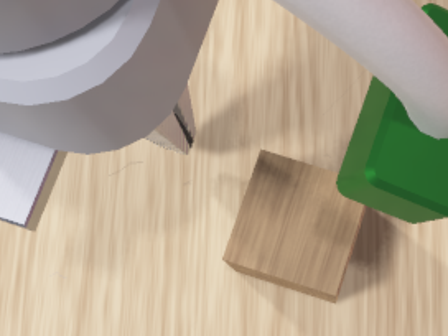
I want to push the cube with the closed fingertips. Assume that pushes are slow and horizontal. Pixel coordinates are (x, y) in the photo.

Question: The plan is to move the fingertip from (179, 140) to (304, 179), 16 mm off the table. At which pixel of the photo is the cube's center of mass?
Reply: (299, 229)

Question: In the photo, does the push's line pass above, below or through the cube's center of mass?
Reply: Above it

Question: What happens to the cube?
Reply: It slides, and turns clockwise by about 30° (seen from above).
